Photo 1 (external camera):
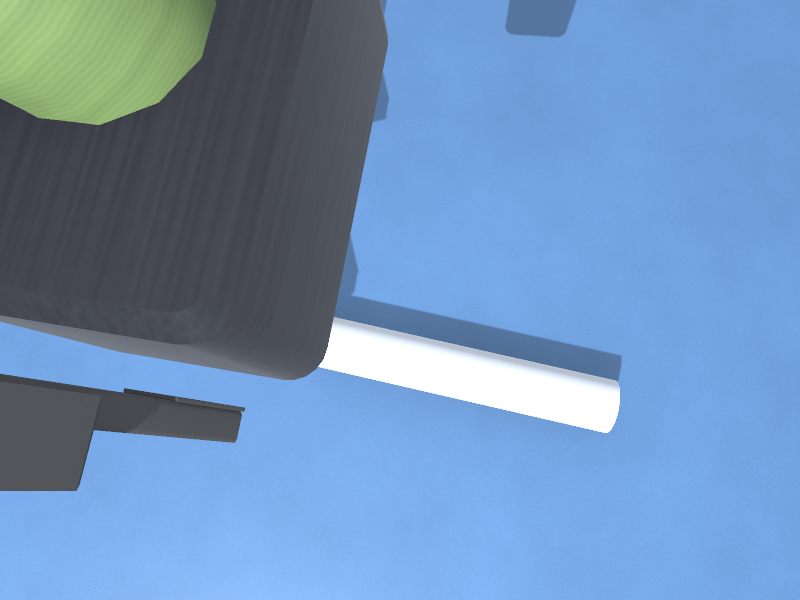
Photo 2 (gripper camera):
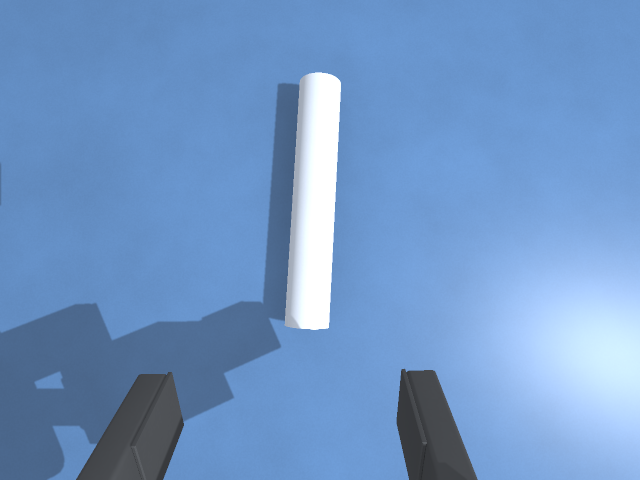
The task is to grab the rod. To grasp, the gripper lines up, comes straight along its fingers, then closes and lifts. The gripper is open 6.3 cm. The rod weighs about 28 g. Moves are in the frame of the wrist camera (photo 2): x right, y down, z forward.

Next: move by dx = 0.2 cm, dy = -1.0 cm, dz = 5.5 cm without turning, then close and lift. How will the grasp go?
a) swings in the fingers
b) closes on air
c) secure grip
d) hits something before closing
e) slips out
c
